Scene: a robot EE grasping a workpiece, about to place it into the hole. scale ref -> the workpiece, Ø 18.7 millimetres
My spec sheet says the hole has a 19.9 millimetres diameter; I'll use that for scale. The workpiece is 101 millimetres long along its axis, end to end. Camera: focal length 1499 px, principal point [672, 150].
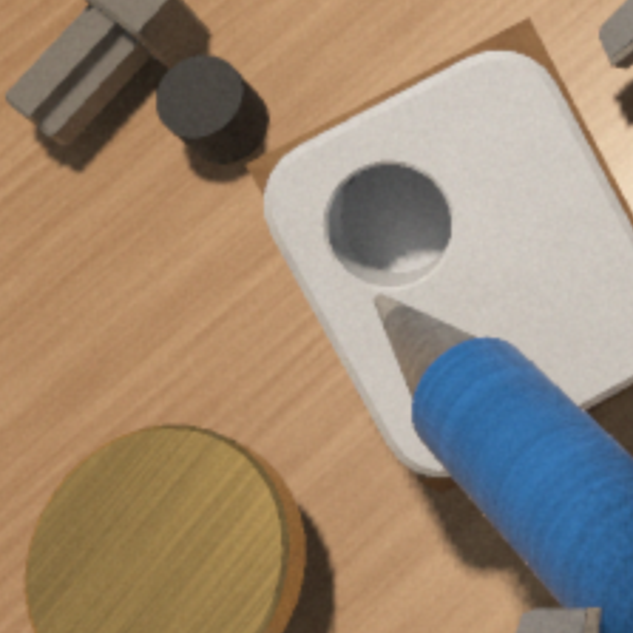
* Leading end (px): [379, 299]
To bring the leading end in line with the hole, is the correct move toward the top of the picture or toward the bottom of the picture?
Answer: Up
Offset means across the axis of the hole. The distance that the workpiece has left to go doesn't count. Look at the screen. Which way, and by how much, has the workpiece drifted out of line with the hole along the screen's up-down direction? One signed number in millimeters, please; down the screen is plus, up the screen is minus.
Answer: +11.3 mm
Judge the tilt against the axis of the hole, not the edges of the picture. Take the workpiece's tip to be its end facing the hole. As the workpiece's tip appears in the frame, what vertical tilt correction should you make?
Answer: Tip tilted down
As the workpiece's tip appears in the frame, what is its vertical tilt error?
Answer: Tip tilted up
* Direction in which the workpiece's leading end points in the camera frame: [-0.54, -0.34, 0.77]
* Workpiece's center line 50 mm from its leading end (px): [526, 453]
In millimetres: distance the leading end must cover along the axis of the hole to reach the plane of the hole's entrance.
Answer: Can't tell exactly from nearly end-on: about 0 to 17 mm. A look from the side would settle it.
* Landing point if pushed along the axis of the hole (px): [381, 295]
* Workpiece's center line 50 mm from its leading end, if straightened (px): [347, 349]
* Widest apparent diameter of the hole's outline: 125 px
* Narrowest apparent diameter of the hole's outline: 122 px
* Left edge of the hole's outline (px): [326, 226]
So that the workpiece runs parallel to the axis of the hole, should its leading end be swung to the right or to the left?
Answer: Right
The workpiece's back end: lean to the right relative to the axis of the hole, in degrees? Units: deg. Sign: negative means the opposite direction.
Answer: 27
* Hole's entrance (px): [389, 226]
